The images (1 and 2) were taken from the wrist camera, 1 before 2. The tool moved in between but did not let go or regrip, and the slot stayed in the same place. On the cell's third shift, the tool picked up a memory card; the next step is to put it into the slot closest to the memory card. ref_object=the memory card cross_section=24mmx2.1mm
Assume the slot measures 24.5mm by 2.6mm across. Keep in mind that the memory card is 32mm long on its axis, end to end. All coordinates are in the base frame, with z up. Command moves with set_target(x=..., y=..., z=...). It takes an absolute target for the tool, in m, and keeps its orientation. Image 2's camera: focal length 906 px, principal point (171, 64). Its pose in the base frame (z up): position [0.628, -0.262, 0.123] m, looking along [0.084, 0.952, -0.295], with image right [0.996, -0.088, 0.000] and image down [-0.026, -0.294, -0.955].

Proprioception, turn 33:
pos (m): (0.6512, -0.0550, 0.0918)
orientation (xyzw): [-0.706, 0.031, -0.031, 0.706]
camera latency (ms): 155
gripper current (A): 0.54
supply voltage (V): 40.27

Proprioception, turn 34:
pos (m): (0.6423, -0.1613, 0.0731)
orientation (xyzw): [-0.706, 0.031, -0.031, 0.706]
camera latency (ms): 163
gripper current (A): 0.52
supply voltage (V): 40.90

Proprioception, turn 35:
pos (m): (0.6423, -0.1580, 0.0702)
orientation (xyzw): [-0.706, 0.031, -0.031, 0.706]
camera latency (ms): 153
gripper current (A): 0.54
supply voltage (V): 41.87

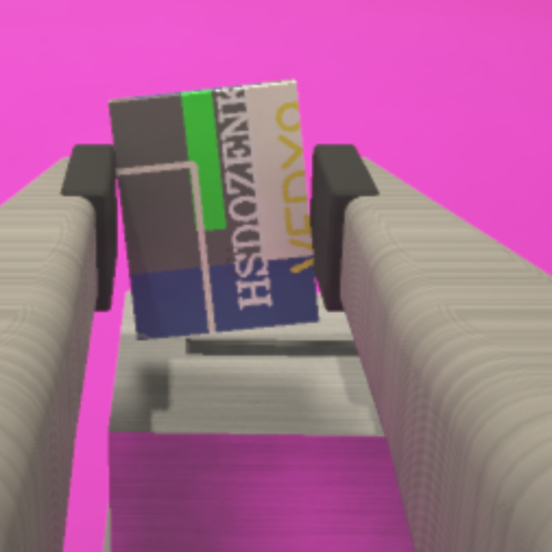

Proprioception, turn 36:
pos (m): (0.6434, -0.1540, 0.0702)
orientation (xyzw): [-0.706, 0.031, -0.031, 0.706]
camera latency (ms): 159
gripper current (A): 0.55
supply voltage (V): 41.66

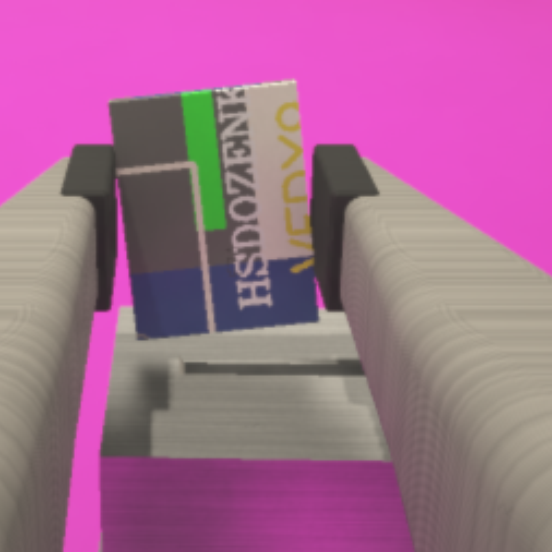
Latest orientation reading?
[-0.706, 0.031, -0.031, 0.706]

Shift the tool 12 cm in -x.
set_target(x=0.5234, y=-0.1540, z=0.0702)

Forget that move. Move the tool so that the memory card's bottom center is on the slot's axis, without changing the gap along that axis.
set_target(x=0.6496, y=-0.1576, z=0.0702)
